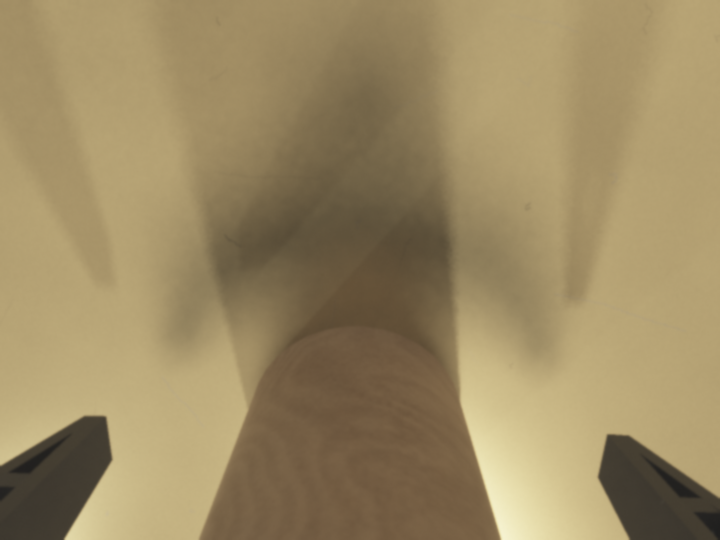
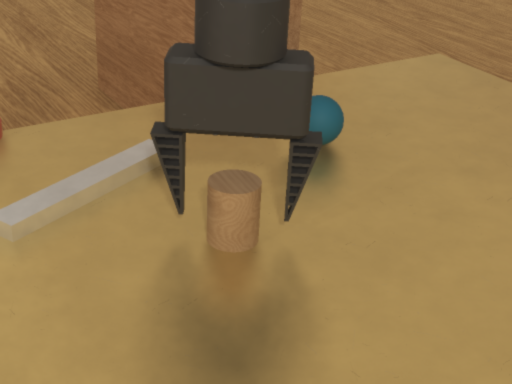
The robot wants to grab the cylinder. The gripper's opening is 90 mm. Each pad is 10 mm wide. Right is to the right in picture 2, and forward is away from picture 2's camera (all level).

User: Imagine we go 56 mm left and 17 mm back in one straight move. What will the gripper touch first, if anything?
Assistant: The cylinder
